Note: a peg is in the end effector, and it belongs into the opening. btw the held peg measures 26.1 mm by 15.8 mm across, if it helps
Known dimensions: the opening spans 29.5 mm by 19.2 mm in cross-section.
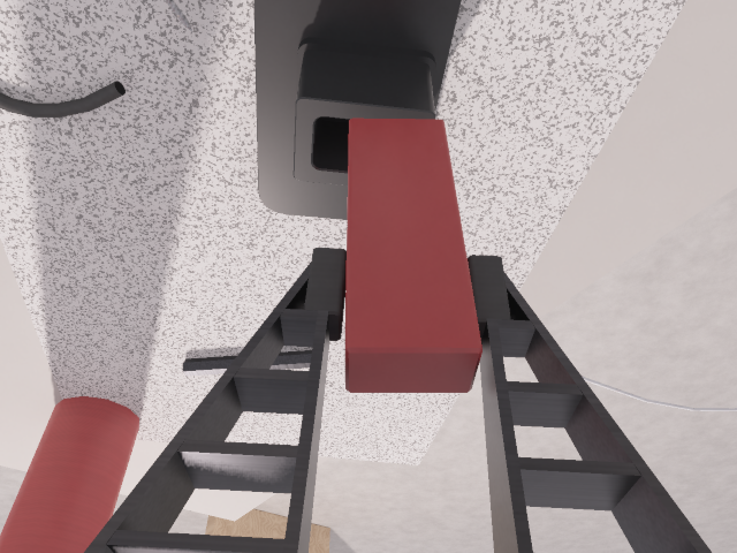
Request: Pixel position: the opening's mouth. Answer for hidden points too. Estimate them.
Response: (361, 148)
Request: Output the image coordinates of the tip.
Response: (395, 141)
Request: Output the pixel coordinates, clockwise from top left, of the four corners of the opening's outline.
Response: (315, 116), (413, 127), (403, 177), (311, 168)
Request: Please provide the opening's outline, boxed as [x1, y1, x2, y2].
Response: [311, 116, 413, 177]
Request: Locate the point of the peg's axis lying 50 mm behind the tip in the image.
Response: (404, 273)
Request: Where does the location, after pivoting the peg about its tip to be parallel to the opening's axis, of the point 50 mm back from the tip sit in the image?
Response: (399, 272)
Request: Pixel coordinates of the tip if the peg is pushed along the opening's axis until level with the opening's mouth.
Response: (394, 117)
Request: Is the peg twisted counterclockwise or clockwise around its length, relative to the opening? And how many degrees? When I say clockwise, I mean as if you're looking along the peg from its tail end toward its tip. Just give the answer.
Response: Counterclockwise, 6 degrees
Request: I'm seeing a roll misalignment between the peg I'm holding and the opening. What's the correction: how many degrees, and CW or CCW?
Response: 6° CW
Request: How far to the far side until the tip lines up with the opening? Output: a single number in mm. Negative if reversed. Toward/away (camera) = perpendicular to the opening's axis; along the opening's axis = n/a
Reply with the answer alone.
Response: 10.9
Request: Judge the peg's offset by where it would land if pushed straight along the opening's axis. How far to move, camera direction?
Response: 10.9 mm away from the camera.
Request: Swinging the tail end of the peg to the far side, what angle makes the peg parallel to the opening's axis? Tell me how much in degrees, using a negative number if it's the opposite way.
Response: 0
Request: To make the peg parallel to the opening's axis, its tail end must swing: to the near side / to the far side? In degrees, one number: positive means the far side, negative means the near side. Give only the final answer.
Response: 0
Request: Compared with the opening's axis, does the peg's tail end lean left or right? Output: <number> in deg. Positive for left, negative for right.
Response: -1
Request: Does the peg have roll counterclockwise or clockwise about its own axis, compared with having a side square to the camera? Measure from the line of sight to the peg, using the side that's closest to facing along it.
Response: Clockwise
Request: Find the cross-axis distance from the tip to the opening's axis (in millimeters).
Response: 14.8 mm
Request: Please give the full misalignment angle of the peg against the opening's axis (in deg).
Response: 1 degree
